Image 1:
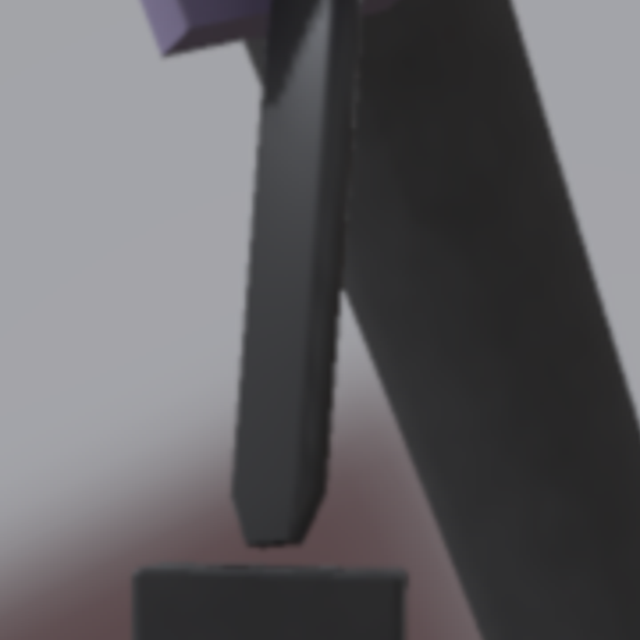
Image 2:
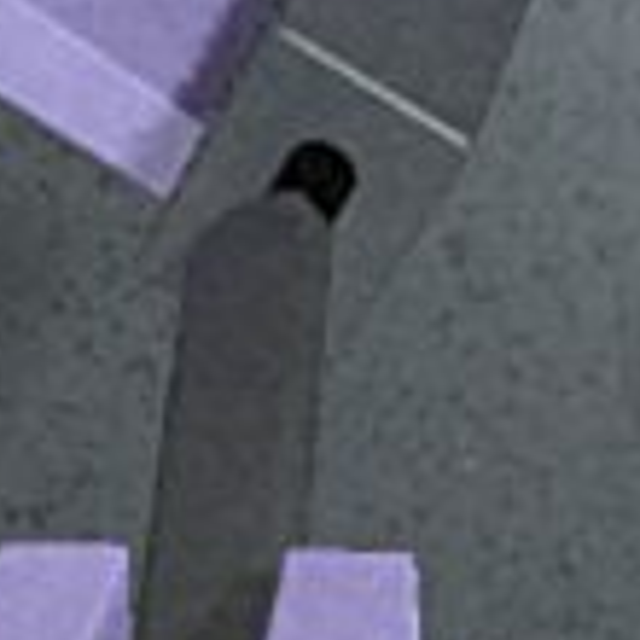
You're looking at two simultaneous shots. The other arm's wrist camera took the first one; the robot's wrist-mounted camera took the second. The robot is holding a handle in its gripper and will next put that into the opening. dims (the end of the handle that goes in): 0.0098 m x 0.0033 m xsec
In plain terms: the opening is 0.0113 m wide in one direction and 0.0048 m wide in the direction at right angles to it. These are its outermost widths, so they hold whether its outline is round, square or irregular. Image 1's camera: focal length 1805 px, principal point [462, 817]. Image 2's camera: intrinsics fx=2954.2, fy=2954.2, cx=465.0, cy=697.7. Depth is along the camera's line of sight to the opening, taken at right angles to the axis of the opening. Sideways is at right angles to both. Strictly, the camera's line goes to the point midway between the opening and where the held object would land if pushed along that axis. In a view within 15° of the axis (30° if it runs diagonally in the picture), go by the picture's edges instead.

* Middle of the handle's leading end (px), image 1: [274, 544]
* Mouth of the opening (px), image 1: [275, 568]
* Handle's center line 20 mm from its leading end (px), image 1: [292, 297]
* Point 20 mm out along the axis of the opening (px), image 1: [277, 313]
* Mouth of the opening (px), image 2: [296, 211]
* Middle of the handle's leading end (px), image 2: [263, 211]
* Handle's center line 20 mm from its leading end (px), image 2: [241, 417]
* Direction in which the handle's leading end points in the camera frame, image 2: [0.02, -0.72, 0.69]
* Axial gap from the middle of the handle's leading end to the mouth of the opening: 1.9 mm
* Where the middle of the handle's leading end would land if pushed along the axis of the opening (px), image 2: [270, 197]
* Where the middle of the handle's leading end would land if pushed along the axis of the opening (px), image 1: [274, 569]

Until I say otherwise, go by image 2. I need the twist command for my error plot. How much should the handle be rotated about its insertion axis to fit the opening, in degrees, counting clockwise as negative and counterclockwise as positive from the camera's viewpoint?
41.8°

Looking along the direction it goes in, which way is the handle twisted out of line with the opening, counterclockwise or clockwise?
It's twisted 41.8° clockwise out of line.

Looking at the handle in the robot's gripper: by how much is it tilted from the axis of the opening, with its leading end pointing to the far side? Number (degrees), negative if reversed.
-3.9

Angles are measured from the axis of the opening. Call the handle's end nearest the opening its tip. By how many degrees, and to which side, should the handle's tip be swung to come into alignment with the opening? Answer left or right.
11.8 degrees, right

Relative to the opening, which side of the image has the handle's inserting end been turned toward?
Left
